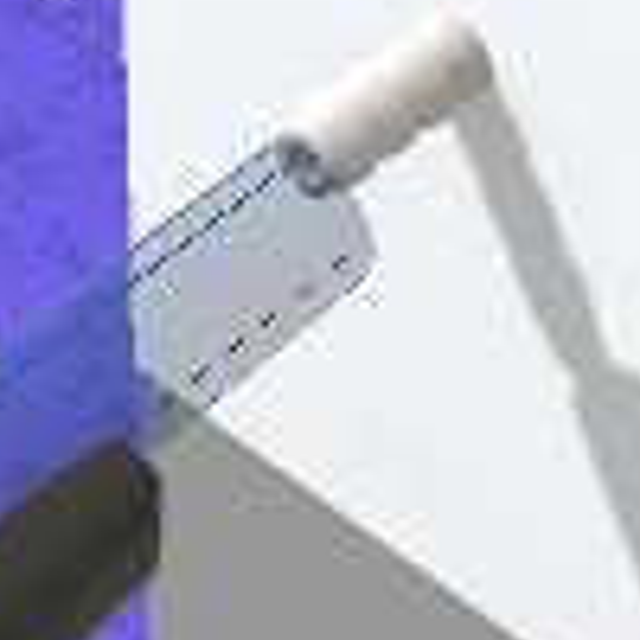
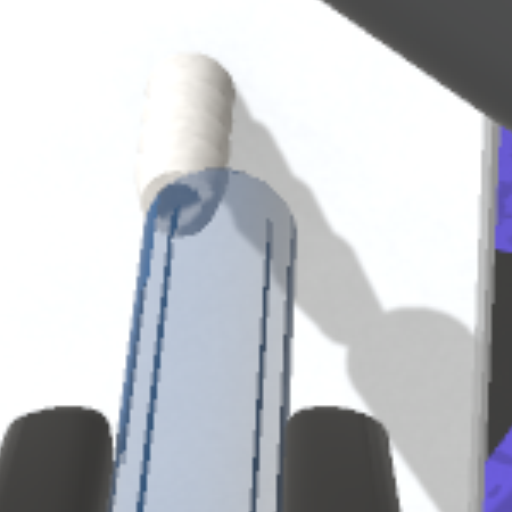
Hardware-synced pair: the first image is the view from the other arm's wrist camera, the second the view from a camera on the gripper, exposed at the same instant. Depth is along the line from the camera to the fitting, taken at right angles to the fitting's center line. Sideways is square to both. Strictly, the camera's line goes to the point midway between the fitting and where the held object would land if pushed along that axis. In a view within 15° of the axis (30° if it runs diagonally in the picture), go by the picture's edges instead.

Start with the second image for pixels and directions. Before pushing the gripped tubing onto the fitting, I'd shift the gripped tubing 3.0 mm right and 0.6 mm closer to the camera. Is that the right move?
No. That move goes the wrong way. Swing the gripped tubing's tail end 3 degrees closer to the camera, pivoting on its leading end. Move the gripped tubing 3.0 mm left and 0.6 mm closer to the camera. Then guide it straight on.
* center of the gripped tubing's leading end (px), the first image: (315, 211)
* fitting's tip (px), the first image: (303, 163)
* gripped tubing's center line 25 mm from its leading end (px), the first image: (29, 436)
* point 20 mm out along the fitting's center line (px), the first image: (84, 321)
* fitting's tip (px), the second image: (178, 204)
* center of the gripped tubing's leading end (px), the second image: (220, 232)
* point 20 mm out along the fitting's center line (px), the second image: (160, 369)
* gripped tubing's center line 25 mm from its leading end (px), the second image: (200, 465)
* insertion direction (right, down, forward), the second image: [0.00, -0.60, 0.80]
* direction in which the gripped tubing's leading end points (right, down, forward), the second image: [0.01, -0.64, 0.77]
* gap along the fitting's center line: 2.1 mm
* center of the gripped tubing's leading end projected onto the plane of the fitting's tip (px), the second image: (221, 216)
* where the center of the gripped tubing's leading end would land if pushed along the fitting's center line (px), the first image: (337, 195)

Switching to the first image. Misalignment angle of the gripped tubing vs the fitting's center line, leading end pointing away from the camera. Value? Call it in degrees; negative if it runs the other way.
-2
